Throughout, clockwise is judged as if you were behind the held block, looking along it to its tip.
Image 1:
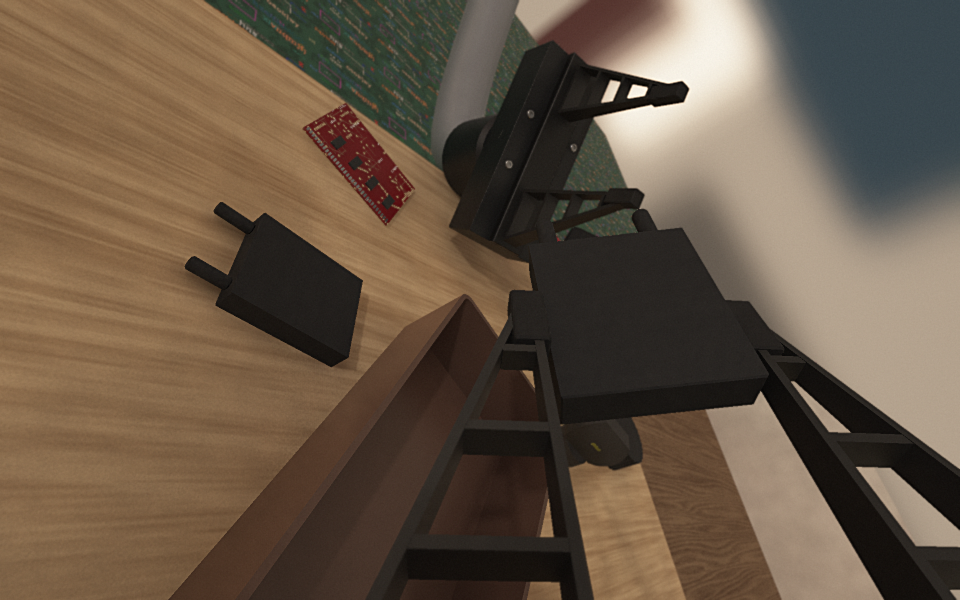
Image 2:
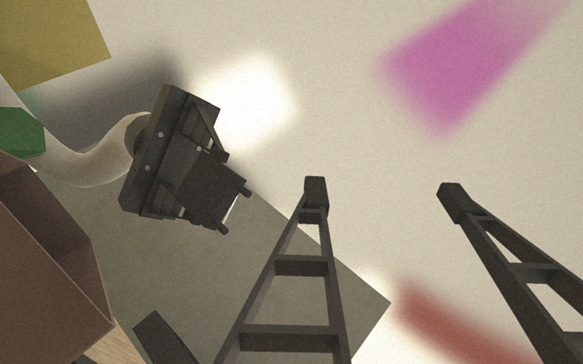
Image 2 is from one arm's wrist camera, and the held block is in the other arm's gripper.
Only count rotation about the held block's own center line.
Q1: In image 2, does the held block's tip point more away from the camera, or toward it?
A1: Toward

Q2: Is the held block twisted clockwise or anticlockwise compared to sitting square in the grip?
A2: Anticlockwise

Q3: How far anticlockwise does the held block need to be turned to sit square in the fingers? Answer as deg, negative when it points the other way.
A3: -9.2
